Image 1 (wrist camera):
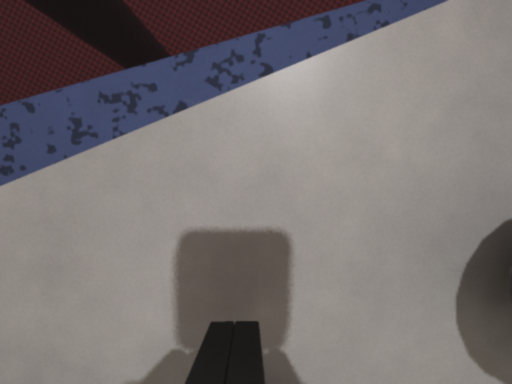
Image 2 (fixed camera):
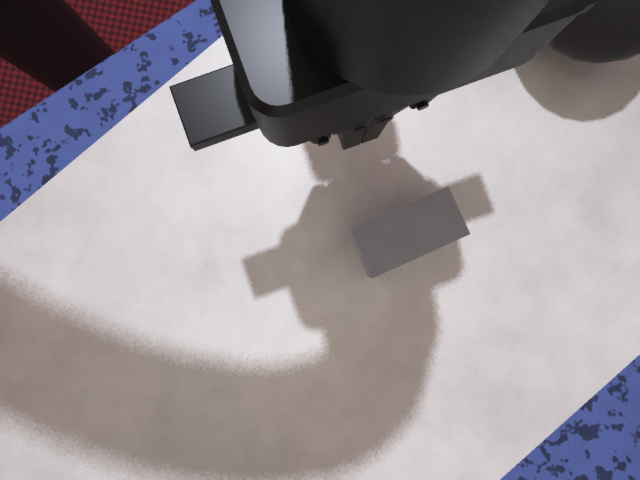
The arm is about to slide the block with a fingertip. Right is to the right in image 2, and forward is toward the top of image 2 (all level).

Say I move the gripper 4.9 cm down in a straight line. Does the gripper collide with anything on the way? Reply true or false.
true
